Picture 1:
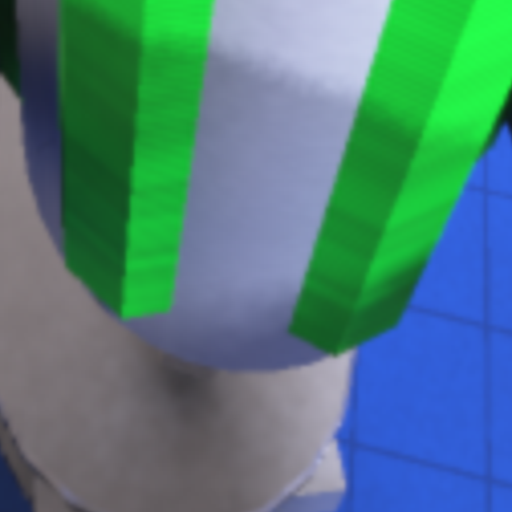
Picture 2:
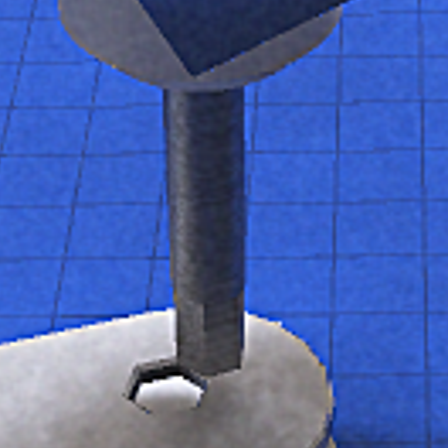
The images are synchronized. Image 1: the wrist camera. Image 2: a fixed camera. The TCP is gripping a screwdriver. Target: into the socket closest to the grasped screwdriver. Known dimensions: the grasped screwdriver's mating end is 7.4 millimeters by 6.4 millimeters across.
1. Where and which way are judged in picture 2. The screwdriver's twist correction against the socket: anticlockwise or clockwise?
The twist correction is clockwise.
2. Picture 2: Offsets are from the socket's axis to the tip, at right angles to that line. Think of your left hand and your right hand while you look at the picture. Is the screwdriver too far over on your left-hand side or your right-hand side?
It's too far over on the right-hand side.
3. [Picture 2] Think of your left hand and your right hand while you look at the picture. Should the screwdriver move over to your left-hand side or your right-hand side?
It should move over to the left-hand side.
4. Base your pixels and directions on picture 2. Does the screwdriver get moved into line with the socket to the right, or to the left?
left
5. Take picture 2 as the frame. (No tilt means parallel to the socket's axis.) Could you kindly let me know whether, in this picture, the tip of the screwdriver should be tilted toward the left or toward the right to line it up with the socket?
The tip should be tilted toward the right.
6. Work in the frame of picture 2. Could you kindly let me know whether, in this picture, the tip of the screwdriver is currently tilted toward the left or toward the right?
The tip is tilted toward the left.
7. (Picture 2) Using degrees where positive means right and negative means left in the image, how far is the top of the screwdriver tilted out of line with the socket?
2°
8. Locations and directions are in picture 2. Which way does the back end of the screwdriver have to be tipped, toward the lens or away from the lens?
Away from the lens
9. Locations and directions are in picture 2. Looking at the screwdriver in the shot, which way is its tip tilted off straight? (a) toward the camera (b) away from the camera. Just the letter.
b
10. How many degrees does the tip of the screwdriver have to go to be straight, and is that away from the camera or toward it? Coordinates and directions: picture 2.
2°, toward the camera
